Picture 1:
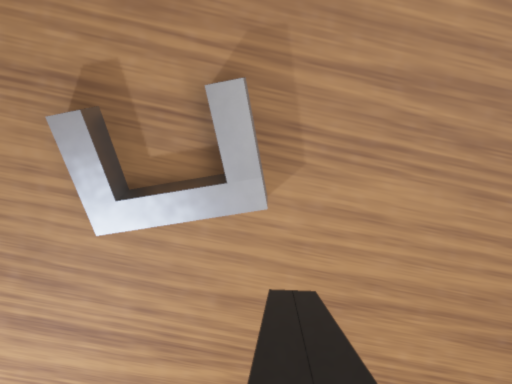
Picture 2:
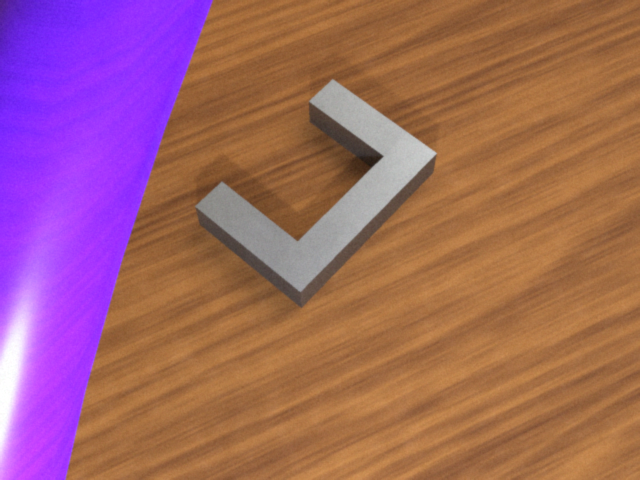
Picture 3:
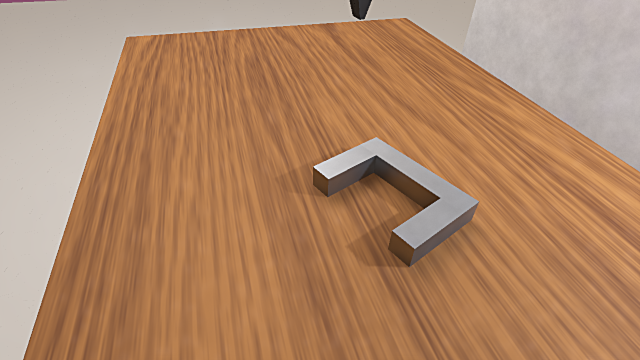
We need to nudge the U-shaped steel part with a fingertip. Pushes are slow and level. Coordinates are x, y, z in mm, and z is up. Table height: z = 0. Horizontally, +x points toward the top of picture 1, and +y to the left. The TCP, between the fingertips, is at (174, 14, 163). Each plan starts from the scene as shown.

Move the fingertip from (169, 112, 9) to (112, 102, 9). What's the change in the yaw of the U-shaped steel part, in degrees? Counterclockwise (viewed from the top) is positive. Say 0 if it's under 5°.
16

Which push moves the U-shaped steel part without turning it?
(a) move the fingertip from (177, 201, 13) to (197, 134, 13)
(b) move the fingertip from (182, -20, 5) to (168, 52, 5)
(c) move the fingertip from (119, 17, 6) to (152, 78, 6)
(b)

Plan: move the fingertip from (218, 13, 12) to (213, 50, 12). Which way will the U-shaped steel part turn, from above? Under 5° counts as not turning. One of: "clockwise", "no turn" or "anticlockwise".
anticlockwise

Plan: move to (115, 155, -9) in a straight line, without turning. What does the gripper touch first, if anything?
The U-shaped steel part

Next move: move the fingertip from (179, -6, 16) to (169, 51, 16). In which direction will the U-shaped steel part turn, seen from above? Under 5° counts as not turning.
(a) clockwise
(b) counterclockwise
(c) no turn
c

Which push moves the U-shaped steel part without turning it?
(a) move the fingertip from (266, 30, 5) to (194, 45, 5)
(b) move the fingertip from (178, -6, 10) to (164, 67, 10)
(b)

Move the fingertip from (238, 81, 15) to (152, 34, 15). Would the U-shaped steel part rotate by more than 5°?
Yes

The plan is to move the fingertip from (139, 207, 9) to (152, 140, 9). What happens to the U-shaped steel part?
It slides along with almost no turn.

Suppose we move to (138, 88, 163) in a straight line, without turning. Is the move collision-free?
Yes.

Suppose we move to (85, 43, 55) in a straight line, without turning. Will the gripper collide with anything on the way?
No
